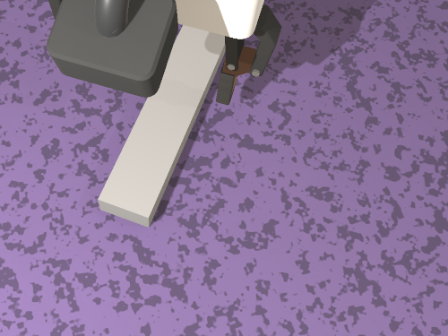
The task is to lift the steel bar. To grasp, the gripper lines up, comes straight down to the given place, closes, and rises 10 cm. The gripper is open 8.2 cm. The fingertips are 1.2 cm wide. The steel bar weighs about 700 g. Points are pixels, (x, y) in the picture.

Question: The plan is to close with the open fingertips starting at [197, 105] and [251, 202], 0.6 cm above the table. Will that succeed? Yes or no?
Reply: No
